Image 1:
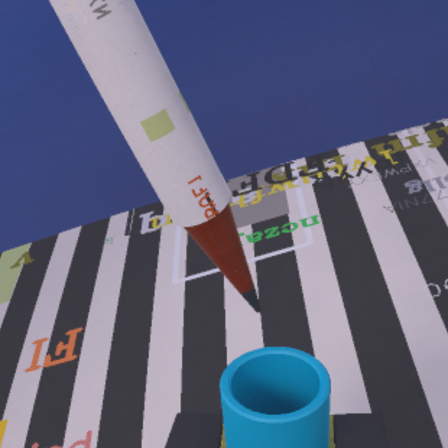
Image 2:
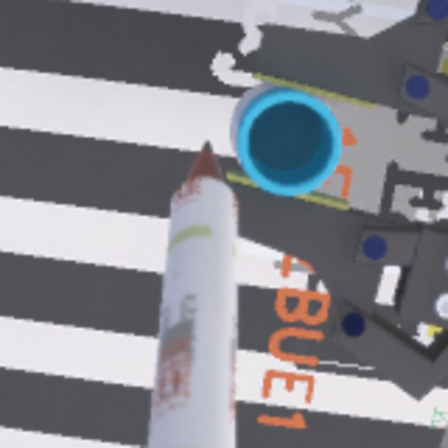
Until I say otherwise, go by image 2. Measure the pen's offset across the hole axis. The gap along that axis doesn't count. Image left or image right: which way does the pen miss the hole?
Image left
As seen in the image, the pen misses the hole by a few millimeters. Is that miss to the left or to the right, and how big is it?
To the left, 14.1 mm
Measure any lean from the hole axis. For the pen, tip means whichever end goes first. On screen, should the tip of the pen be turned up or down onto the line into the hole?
down
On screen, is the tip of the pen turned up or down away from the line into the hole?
up
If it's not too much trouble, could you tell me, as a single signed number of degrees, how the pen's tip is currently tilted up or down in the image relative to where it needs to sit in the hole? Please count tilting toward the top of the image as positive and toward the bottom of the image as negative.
+20.9°
